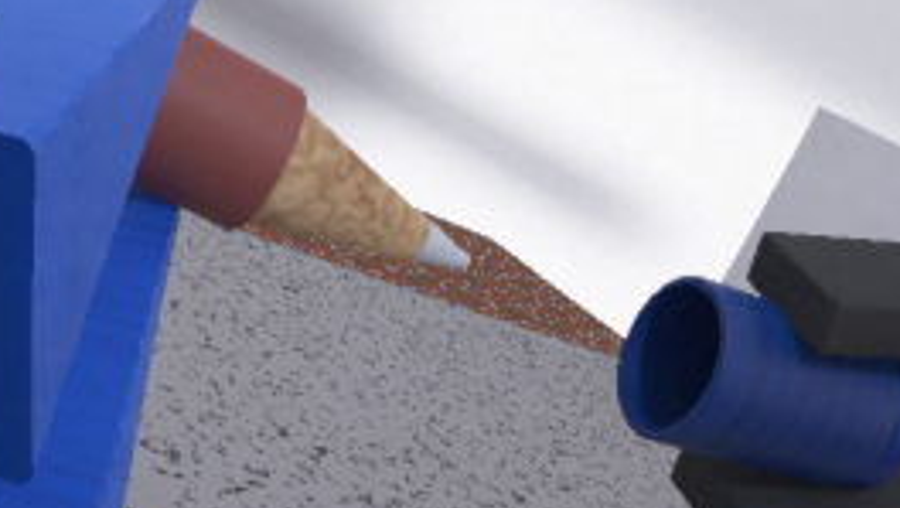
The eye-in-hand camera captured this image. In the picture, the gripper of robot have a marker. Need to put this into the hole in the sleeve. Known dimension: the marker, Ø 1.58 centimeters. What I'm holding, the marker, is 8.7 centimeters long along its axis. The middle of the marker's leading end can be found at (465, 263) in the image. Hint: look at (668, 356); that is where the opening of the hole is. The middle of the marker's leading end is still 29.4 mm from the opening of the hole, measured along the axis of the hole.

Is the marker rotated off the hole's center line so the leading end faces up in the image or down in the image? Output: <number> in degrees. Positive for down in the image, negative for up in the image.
7
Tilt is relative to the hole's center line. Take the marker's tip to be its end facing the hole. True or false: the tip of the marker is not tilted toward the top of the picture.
True
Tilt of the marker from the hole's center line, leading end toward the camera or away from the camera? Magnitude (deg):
1 deg toward
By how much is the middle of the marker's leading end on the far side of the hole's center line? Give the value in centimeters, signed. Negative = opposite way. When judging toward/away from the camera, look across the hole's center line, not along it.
-0.08
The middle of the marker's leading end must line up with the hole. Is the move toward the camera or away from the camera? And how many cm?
0.08 cm away
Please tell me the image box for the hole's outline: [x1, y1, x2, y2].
[621, 284, 720, 429]
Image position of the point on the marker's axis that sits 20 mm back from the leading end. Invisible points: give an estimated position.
(303, 180)
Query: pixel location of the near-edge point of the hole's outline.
(714, 370)
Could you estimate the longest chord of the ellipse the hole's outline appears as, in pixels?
151
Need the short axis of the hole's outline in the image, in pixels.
91
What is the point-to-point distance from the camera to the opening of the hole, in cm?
15.7 cm
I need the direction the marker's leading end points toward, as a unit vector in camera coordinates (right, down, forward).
[0.79, 0.49, 0.37]
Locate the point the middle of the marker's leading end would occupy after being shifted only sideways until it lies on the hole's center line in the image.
(454, 285)
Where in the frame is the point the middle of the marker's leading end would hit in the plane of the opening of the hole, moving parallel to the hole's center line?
(680, 336)
